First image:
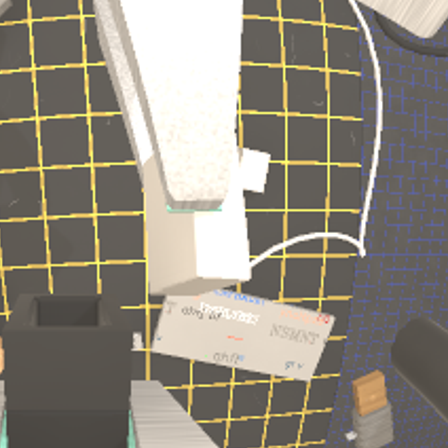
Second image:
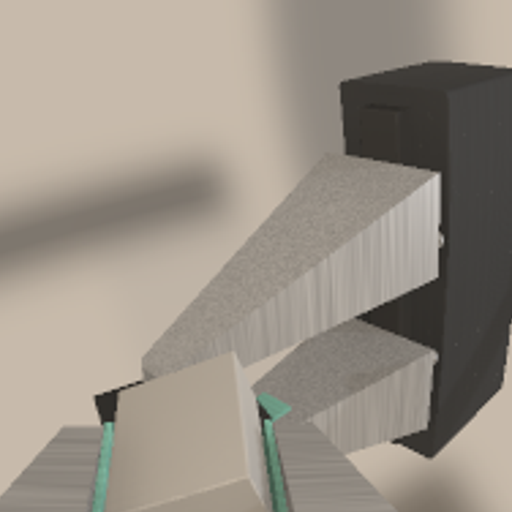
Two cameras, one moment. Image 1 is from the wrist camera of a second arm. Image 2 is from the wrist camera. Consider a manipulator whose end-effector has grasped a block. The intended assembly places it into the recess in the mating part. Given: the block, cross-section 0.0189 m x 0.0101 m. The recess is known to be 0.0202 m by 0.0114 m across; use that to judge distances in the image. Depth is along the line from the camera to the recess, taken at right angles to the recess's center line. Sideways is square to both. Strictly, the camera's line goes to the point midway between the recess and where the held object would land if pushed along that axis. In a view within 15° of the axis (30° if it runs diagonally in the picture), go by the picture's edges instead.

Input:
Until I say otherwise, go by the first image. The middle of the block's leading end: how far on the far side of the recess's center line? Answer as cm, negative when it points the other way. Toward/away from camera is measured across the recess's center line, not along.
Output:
+0.44
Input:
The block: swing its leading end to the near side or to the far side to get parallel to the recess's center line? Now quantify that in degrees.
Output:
Far side, 20°
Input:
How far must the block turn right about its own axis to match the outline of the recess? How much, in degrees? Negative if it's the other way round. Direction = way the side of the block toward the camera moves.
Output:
-14
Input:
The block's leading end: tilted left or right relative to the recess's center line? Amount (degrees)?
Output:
Right, 3°
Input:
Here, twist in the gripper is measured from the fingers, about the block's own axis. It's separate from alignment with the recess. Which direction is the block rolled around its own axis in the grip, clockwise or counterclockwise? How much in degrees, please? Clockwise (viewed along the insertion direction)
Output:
Counterclockwise, 22°
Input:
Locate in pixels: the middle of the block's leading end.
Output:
[196, 287]
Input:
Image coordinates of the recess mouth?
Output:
[67, 309]
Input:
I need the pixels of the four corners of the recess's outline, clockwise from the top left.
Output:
[37, 297], [98, 297], [106, 324], [28, 324]
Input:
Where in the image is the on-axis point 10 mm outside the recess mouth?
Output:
[67, 249]
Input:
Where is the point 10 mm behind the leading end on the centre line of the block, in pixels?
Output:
[193, 231]
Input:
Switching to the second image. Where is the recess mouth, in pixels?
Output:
[207, 481]
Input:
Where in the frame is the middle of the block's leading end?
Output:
[187, 395]
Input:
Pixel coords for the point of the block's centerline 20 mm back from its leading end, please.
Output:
[189, 489]
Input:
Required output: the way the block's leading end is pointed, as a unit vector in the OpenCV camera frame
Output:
[0.00, -0.53, 0.85]
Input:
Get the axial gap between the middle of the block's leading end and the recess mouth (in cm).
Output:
0.35 cm
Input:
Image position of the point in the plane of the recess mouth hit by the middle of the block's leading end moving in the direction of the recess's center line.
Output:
[180, 384]
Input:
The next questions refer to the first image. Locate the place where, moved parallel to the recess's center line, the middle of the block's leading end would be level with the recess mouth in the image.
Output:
[195, 307]
